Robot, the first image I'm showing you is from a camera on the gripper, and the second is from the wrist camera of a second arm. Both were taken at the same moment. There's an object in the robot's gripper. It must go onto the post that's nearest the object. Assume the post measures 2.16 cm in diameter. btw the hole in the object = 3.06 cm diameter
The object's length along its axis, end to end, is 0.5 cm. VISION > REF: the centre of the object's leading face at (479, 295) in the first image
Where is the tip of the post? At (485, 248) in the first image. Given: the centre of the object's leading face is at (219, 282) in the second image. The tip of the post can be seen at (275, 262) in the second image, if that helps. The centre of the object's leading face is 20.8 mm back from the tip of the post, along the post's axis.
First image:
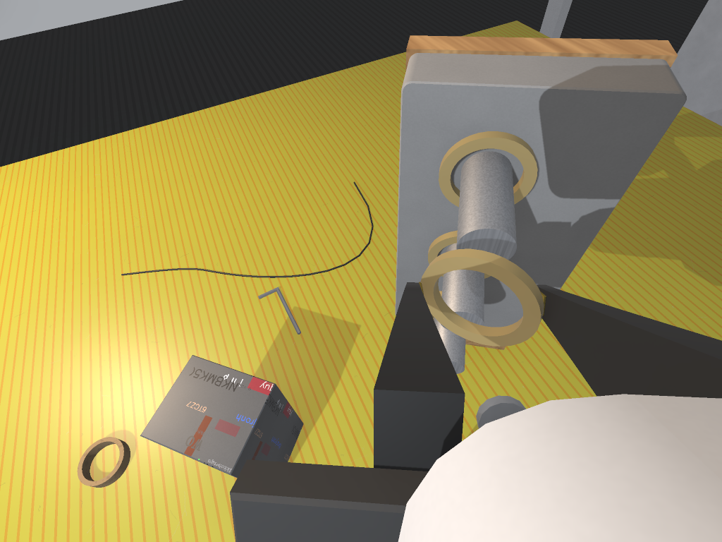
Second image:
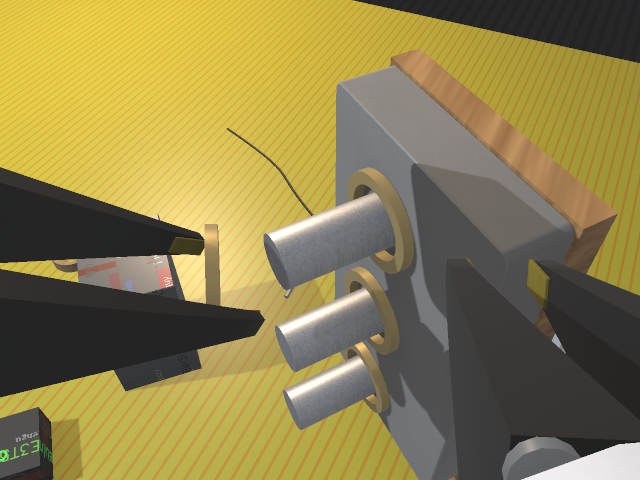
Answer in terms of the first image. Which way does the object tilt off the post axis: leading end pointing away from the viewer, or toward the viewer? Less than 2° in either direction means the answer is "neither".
Away

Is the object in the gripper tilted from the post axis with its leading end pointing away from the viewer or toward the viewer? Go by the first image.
Away

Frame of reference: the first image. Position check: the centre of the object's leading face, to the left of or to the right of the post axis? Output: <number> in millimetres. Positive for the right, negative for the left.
-2

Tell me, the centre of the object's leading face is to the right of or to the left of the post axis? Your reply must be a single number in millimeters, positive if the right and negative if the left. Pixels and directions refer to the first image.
-2

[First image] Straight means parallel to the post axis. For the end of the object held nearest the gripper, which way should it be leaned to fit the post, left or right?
right

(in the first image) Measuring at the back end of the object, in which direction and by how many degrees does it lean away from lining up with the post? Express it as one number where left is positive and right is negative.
+17°

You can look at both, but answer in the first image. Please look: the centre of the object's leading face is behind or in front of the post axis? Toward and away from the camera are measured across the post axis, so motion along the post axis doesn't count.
Behind

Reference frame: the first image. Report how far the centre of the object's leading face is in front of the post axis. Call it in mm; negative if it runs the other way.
-1
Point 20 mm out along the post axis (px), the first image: (485, 292)
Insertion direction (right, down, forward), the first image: [0.20, -0.80, 0.57]
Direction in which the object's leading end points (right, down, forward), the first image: [0.51, -0.63, 0.59]
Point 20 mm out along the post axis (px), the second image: (222, 283)
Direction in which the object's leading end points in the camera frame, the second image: [0.98, -0.03, 0.18]
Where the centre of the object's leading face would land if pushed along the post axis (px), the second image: (273, 261)
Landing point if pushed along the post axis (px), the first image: (480, 250)

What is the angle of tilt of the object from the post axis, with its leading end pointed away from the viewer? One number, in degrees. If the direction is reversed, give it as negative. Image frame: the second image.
-6

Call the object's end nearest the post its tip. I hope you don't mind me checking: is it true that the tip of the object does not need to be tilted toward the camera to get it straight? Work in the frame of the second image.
Yes
